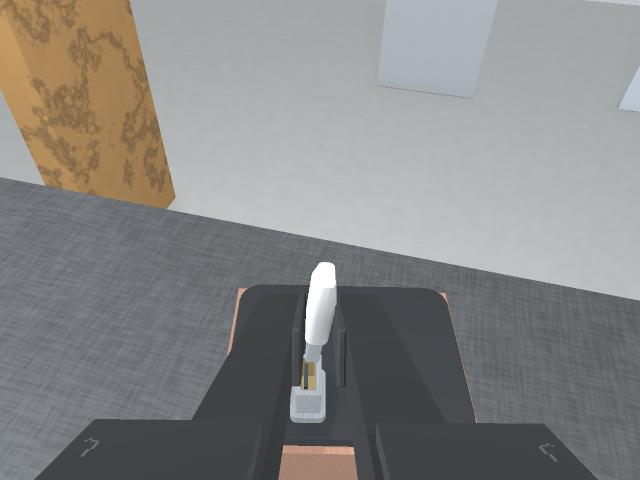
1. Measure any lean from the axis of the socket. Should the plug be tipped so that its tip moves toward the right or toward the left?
Its tip should move toward the right.

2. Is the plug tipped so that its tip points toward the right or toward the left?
Its tip points toward the left.

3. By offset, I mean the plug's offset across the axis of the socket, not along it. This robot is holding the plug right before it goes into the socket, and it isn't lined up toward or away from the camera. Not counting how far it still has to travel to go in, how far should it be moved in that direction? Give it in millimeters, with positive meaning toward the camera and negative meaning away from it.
+2.1 mm

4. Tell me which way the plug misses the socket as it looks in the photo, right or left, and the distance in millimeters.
Right, 1.1 millimeters
